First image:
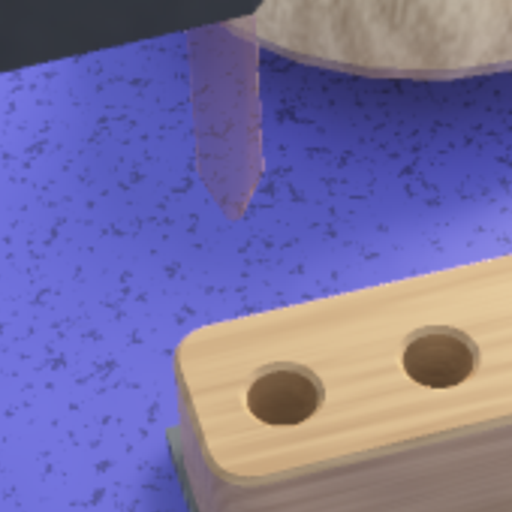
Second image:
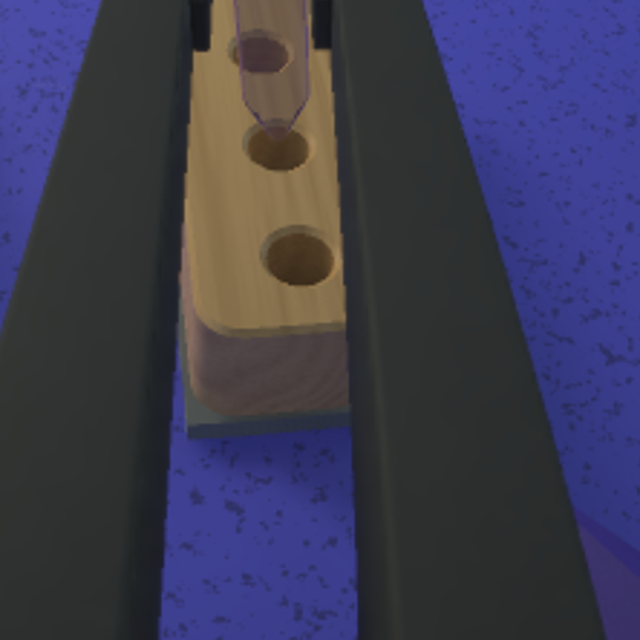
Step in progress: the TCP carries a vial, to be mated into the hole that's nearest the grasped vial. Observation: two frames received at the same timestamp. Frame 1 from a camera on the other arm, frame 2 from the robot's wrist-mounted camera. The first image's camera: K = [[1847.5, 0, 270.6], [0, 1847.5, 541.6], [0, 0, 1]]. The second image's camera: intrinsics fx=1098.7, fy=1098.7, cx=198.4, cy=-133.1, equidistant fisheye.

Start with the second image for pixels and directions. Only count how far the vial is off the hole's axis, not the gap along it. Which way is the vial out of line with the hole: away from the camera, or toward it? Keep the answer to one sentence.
It is out of line toward the camera.
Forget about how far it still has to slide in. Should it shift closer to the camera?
No
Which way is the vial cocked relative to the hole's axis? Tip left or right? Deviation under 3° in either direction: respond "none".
right
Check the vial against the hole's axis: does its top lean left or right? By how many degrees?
left, 6.2°
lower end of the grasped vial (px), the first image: (233, 215)
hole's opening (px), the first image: (282, 394)
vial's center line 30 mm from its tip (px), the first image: (222, 53)
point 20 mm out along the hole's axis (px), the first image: (279, 316)
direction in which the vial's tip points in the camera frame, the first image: [0.04, 0.65, 0.76]
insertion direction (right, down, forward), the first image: [0.03, 0.57, 0.82]
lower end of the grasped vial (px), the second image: (278, 135)
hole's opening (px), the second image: (300, 255)
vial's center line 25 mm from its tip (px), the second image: (270, 10)
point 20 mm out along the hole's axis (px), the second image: (311, 183)
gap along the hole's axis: 37.5 mm
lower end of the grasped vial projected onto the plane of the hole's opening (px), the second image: (262, 280)
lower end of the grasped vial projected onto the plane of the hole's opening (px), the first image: (243, 368)
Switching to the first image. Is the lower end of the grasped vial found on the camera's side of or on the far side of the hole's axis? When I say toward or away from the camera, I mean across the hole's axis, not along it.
far side
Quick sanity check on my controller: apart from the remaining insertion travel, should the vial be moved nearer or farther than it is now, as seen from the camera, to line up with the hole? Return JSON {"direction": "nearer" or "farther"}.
{"direction": "nearer"}
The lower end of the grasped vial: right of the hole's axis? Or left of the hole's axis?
left
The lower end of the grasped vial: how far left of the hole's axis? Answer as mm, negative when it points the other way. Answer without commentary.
+6.6
